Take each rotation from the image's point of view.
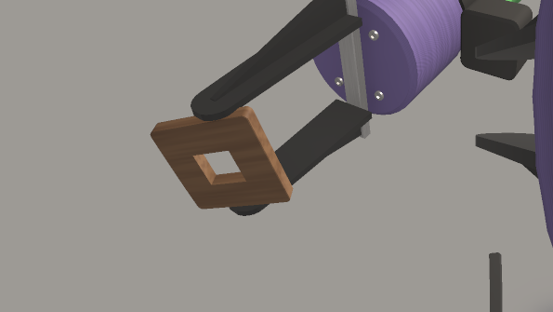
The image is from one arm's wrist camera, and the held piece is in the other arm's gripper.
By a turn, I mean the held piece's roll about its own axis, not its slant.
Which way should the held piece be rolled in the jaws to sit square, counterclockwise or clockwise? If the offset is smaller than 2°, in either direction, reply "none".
clockwise
